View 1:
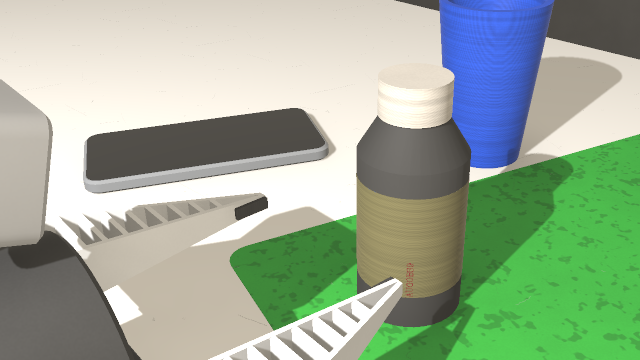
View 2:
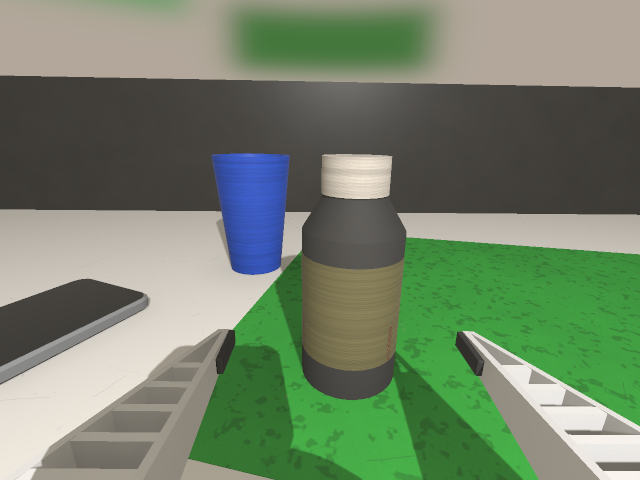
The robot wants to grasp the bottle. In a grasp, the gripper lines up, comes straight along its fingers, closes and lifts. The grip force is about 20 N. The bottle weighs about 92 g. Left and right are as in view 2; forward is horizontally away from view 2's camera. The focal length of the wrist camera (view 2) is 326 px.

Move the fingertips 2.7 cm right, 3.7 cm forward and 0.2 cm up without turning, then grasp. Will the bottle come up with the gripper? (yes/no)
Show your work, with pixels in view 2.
Open fingertips: (318, 283) and (484, 284)
Their height above the table: 4.6 cm
Way in: a finger hits the bottle at (317, 300).
Answer: no
